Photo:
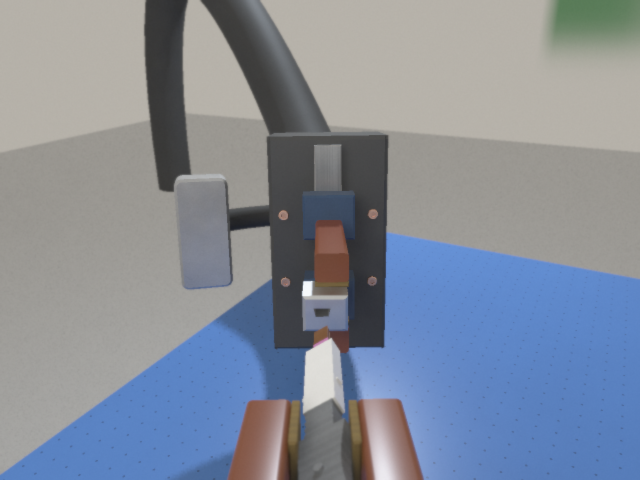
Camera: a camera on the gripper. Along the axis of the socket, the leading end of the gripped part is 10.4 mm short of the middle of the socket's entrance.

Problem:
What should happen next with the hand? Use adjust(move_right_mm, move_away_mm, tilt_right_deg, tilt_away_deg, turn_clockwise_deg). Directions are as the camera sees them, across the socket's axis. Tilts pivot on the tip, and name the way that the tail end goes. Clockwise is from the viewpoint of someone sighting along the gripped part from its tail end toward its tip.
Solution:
adjust(0.0, -2.1, 0, -1, 30)
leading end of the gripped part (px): [322, 331]
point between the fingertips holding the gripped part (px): [324, 422]
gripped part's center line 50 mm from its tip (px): [324, 430]
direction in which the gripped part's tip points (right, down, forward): [0.00, -0.26, 0.97]
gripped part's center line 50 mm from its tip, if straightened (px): [323, 426]
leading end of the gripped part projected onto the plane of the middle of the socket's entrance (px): [322, 318]
